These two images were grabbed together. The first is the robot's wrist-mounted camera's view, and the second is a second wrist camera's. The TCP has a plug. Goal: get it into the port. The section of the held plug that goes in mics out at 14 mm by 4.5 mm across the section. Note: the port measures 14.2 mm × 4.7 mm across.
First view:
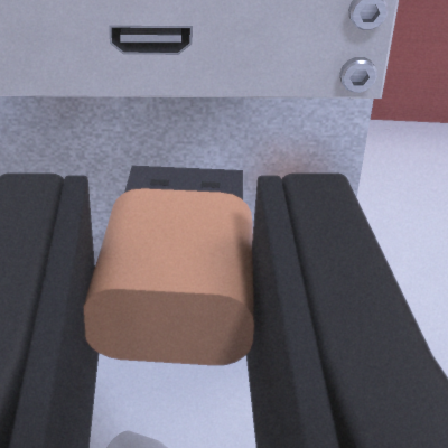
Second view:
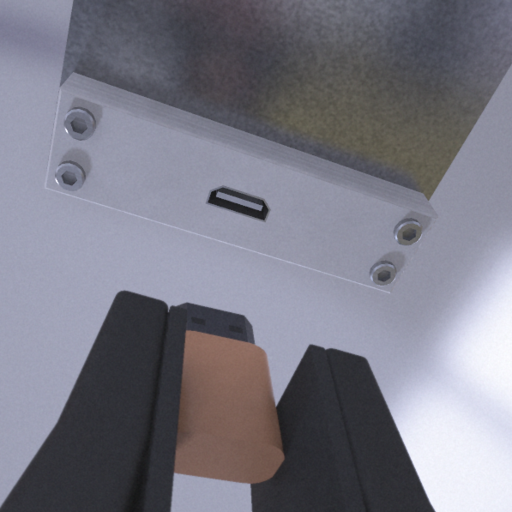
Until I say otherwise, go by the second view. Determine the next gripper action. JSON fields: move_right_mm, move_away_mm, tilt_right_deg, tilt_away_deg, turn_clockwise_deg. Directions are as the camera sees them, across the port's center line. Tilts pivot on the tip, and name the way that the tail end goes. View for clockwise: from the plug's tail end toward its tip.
{"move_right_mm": 5.7, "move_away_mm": 1.8, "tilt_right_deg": -3, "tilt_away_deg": -4, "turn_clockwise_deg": 0}
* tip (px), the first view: (187, 182)
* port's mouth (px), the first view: (150, 40)
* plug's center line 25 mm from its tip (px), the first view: (170, 309)
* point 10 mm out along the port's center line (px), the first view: (149, 62)
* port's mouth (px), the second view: (239, 202)
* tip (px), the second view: (211, 318)
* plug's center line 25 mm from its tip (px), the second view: (219, 441)
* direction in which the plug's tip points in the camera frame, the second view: [-0.05, -0.66, 0.75]
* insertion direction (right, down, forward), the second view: [0.01, -0.61, 0.79]
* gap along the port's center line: 47.9 mm
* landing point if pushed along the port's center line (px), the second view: (214, 195)
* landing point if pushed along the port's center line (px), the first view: (183, 39)

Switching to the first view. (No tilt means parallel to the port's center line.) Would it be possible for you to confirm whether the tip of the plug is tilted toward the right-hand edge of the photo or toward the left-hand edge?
It is tilted toward the right-hand edge.

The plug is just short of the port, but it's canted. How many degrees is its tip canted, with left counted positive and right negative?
-5°

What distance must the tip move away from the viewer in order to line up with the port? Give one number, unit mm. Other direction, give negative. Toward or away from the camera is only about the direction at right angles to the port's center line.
0.4

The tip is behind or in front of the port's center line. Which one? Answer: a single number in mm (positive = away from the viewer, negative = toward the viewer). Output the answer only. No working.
-0.4
